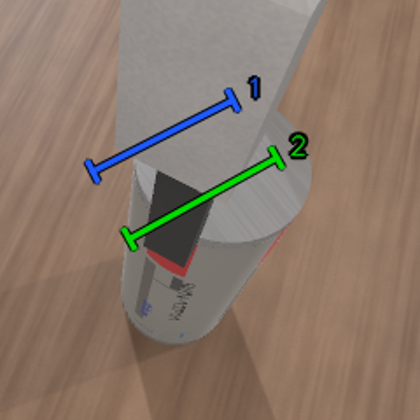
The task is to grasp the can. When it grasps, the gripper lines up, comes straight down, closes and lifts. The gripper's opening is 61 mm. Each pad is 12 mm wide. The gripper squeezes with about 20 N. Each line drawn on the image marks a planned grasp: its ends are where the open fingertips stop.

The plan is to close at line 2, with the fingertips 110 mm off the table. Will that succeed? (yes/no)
yes
